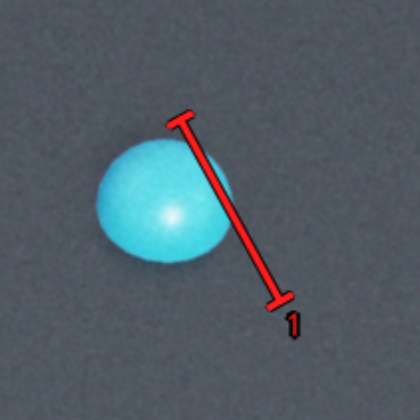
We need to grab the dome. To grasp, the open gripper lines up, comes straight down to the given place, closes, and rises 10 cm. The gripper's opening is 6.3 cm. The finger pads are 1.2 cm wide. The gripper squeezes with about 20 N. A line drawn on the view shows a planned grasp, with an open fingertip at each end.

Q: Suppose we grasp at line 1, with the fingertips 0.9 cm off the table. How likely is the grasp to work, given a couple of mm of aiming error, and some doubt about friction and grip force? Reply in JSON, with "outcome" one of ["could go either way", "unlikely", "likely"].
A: {"outcome": "unlikely"}
